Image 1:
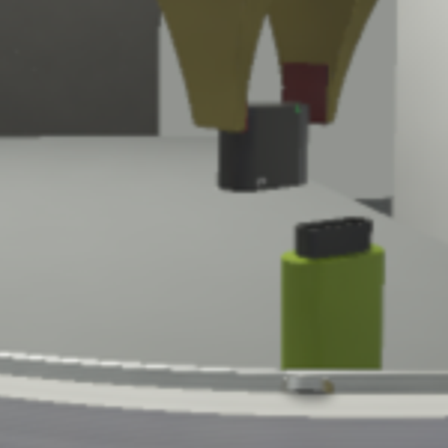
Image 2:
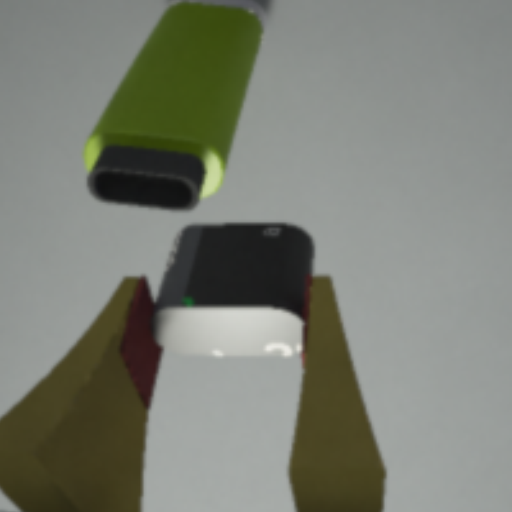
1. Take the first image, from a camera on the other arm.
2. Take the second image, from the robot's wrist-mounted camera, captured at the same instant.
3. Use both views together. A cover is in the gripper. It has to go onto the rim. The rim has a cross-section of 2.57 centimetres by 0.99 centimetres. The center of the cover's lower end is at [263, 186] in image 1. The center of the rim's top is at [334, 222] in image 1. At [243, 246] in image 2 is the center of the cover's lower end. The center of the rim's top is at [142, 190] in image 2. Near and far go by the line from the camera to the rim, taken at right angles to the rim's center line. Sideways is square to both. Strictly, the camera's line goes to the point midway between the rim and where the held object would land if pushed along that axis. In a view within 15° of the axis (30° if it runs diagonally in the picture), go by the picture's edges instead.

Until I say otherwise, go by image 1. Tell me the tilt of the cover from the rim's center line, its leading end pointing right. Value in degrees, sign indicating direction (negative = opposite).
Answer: -0.8
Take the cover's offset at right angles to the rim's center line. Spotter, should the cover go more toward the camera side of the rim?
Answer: No
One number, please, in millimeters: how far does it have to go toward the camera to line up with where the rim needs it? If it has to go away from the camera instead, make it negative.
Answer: -13 mm
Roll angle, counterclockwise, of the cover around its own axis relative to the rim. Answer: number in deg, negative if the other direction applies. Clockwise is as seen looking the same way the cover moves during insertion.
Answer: 11.1
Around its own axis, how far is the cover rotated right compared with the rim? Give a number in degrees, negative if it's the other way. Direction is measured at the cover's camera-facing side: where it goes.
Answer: 11.1
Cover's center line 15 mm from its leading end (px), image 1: [264, 132]
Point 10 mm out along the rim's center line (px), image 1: [334, 189]
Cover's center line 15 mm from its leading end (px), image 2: [233, 301]
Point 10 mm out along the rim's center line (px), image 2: [130, 220]
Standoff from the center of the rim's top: 13 mm
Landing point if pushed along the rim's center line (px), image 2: [251, 206]
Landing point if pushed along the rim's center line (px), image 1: [263, 231]
